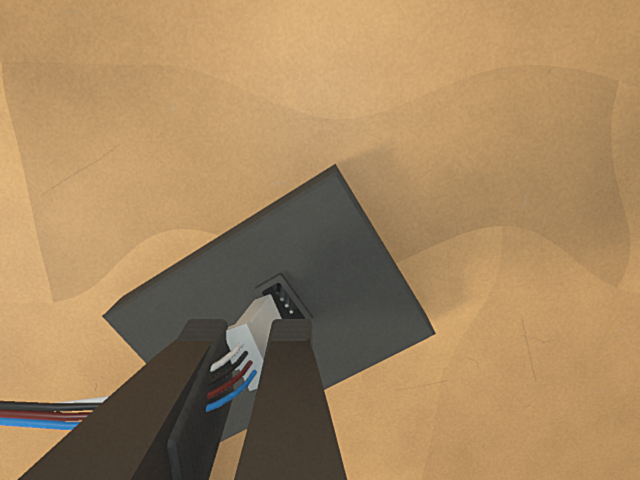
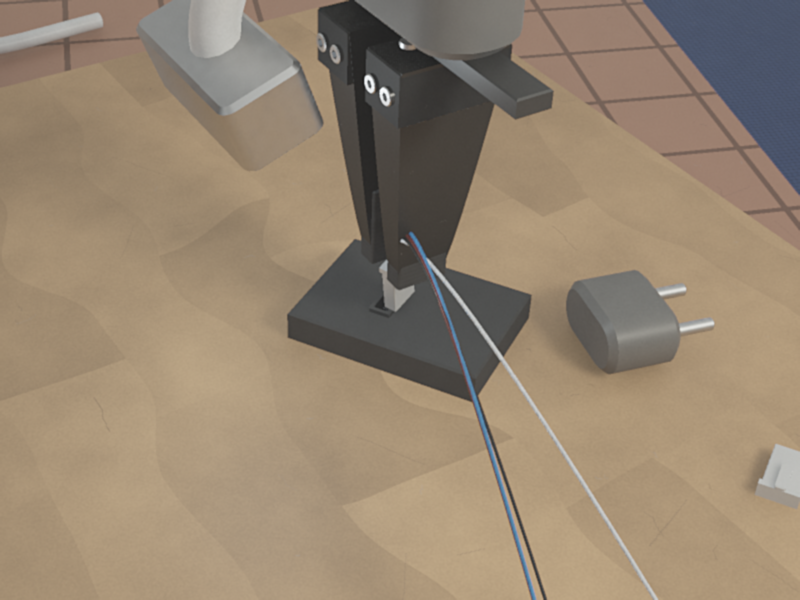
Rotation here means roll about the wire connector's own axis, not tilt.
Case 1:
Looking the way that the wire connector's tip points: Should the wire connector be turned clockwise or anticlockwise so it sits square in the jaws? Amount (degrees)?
22° clockwise
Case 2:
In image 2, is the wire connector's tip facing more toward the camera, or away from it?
away
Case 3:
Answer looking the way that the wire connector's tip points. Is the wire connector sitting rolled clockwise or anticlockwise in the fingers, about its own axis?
anticlockwise
